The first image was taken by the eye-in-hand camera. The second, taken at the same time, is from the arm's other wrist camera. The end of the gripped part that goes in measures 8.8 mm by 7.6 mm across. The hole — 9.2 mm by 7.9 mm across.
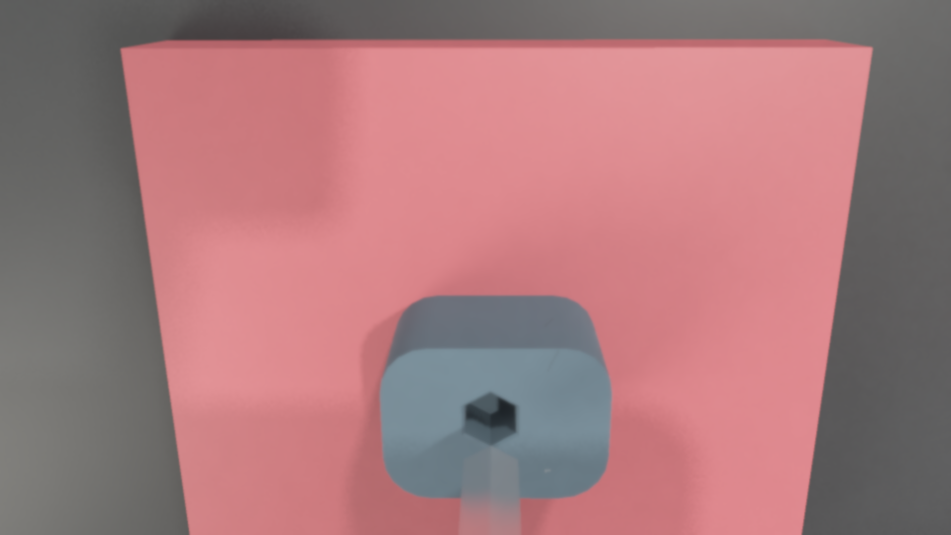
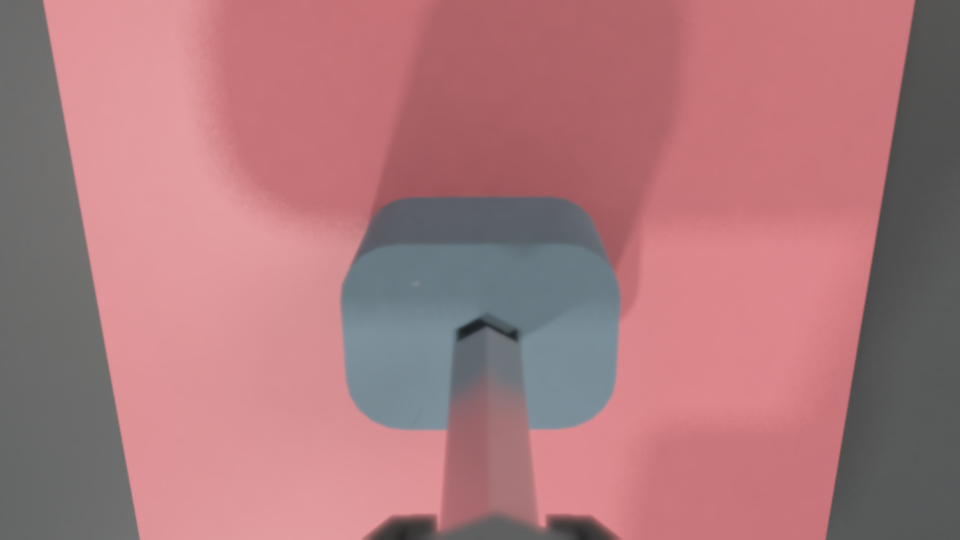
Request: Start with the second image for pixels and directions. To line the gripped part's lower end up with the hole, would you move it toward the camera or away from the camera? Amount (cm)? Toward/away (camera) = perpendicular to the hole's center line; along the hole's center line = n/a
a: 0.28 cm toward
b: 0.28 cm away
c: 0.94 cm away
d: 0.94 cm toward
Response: b
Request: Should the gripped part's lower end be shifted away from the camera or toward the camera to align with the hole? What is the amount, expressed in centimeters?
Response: 0.28 cm away
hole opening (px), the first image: (490, 420)
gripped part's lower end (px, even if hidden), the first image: (490, 471)
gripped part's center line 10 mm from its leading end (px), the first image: (490, 513)
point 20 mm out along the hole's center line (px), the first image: (490, 497)
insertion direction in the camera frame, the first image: [0.00, -0.33, 0.94]
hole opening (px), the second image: (487, 347)
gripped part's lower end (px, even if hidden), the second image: (486, 360)
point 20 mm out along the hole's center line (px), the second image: (487, 429)
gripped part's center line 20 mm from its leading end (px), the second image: (488, 454)
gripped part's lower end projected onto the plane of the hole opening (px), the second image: (486, 327)
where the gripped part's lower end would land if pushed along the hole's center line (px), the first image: (490, 437)
